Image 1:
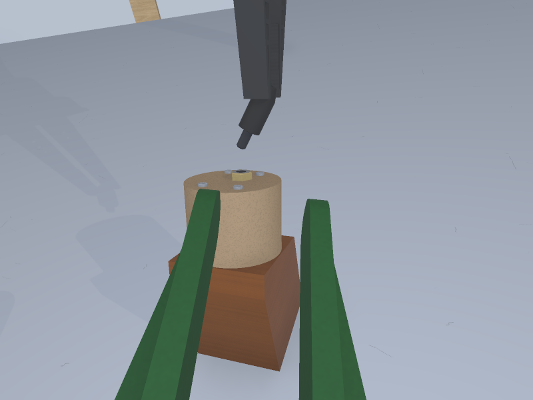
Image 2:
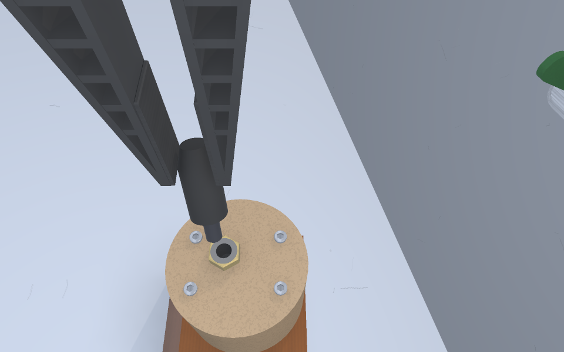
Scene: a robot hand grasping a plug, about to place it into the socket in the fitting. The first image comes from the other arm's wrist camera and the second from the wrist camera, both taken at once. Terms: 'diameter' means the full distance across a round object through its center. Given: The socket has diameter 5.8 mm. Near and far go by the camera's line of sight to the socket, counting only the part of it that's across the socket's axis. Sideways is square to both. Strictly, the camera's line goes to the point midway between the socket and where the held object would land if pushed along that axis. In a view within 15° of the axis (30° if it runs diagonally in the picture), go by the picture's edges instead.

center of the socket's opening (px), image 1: (241, 171)
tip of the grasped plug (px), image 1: (240, 147)
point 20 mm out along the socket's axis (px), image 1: (240, 135)
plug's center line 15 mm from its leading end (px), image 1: (252, 123)
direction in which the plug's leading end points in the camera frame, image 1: [-0.44, 0.84, 0.32]
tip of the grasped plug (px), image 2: (214, 239)
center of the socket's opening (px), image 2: (223, 250)
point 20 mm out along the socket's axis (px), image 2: (216, 229)
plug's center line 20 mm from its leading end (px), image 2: (203, 191)
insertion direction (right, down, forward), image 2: [0.00, 0.51, 0.86]
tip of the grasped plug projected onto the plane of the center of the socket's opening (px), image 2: (219, 252)
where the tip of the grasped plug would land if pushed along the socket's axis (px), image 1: (241, 170)
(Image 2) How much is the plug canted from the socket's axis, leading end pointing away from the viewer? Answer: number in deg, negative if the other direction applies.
-27
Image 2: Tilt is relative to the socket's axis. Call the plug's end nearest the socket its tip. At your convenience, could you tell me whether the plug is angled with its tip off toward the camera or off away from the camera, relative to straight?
Toward
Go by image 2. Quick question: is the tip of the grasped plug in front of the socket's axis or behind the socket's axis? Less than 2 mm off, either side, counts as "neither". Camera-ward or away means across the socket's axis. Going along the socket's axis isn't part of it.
neither
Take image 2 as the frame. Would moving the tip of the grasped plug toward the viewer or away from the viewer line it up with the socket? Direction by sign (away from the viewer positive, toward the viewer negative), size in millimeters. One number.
0.0
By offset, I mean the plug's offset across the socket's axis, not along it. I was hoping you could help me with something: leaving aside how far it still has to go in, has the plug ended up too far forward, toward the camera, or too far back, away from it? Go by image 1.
back
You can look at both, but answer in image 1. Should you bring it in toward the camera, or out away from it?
In toward the camera
